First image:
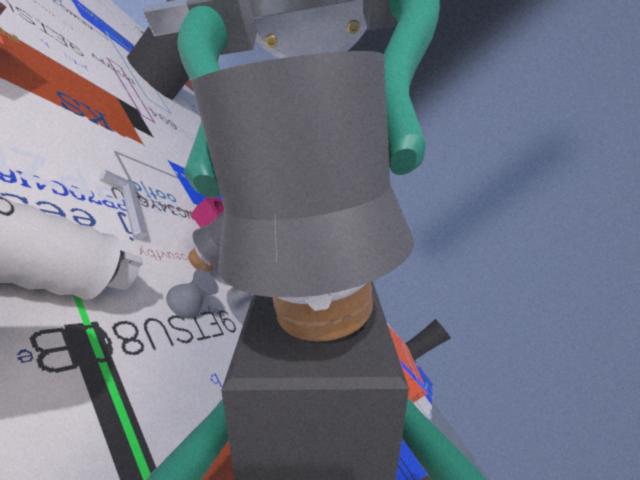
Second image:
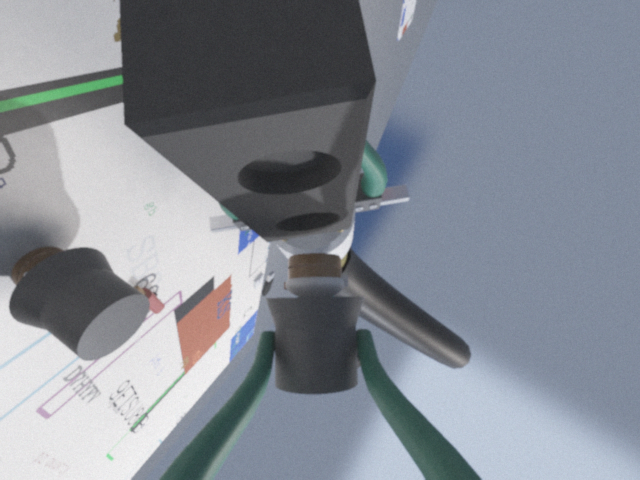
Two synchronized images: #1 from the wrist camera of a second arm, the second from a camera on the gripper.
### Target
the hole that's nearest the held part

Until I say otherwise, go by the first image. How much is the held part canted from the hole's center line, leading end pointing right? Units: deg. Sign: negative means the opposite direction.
7.8

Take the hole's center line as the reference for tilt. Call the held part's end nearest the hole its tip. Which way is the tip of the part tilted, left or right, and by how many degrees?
Right, 7.8 degrees

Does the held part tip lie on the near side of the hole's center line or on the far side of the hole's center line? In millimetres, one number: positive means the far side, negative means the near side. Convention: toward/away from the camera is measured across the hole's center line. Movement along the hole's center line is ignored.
-14.2

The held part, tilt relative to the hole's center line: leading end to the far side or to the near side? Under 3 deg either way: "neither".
neither

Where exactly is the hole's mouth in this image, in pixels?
(324, 314)

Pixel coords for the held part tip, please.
(324, 310)

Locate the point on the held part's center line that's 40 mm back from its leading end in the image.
(297, 126)

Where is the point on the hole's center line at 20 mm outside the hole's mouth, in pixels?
(324, 249)

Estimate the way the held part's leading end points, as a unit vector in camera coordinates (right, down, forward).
[0.13, 0.92, 0.38]

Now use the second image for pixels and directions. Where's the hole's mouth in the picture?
(308, 222)

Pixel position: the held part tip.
(314, 256)

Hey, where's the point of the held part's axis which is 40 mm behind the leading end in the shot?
(316, 358)

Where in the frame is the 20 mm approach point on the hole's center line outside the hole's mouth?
(316, 274)

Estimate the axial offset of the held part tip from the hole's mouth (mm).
11.2 mm

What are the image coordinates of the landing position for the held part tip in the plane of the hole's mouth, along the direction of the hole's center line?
(310, 230)

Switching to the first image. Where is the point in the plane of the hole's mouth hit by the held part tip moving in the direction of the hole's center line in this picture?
(324, 349)
